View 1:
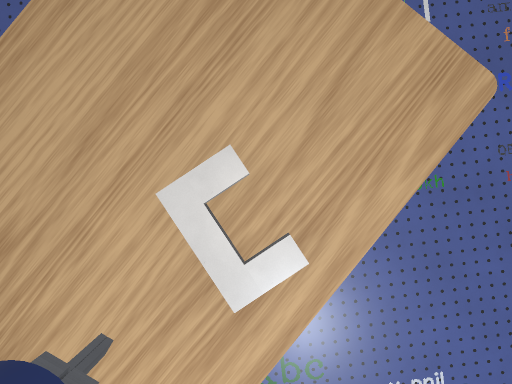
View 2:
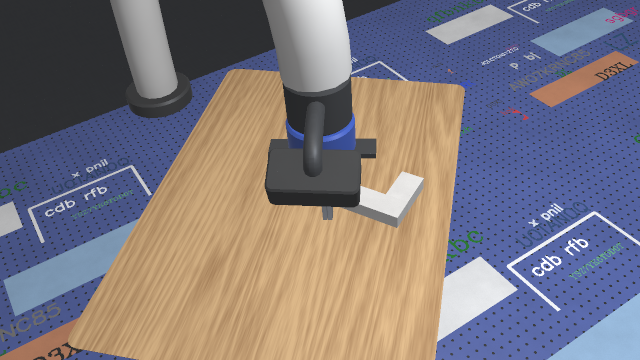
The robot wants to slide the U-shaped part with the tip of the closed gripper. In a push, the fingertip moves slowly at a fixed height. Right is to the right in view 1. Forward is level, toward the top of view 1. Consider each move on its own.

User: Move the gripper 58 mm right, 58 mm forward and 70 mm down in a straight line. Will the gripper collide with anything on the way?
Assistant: Yes.

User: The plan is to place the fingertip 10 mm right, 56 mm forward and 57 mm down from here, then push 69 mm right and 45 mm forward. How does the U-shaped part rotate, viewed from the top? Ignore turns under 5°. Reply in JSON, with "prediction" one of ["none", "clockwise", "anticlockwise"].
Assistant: {"prediction": "clockwise"}

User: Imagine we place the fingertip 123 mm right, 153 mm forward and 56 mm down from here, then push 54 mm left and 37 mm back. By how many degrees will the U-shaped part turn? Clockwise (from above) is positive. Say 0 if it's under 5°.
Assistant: -14

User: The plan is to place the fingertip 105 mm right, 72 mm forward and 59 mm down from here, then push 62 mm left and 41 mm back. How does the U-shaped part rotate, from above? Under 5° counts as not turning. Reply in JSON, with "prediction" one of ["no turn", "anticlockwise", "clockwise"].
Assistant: {"prediction": "clockwise"}

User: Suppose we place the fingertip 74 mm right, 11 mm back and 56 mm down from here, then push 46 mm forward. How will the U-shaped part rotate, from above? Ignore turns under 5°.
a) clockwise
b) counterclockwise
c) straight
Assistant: b

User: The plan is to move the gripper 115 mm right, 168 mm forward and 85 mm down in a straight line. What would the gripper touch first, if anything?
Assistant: The U-shaped part

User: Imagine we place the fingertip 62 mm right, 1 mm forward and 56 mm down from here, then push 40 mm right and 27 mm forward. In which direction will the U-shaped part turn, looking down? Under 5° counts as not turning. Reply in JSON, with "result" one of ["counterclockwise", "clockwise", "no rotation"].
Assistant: {"result": "counterclockwise"}

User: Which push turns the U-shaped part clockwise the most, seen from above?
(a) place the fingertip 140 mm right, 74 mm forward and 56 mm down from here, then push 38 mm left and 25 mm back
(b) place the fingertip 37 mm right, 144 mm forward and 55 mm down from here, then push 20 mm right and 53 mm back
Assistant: (a)

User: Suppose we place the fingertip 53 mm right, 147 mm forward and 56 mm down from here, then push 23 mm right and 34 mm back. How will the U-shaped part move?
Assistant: It slides, and turns clockwise by about 10° (seen from above).

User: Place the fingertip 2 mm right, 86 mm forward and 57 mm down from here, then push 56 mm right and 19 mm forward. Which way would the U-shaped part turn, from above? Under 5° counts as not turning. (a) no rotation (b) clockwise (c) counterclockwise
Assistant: b

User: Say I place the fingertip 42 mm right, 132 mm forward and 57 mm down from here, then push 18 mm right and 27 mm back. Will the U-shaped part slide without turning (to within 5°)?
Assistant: Yes.

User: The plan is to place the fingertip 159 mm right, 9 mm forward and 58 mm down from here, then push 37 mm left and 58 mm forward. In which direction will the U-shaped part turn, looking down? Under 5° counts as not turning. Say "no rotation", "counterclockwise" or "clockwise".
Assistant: counterclockwise

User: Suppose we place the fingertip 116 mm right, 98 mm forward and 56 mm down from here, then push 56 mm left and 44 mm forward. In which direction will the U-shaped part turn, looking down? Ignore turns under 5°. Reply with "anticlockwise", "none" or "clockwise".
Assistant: anticlockwise

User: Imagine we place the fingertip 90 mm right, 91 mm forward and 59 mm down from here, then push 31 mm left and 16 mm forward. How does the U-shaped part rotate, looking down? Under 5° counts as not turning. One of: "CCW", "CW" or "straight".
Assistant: CCW

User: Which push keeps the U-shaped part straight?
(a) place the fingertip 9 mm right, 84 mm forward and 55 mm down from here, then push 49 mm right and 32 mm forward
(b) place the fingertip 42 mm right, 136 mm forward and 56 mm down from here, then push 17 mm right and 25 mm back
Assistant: (b)
